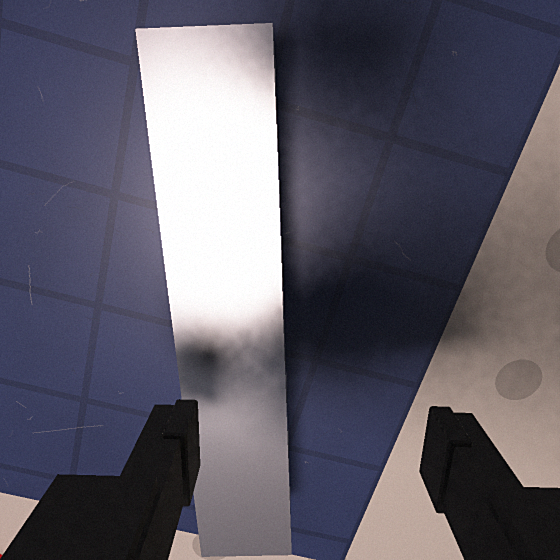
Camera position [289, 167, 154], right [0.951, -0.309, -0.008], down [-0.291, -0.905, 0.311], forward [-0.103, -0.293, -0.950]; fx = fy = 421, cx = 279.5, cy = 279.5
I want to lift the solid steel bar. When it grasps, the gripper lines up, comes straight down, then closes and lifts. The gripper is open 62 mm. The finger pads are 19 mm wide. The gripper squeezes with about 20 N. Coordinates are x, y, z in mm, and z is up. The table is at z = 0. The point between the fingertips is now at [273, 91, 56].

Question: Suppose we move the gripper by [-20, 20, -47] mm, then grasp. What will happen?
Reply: It's held firmly, and lifts cleanly.

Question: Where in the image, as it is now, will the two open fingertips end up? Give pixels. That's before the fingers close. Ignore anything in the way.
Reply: [153, 322] and [320, 326]
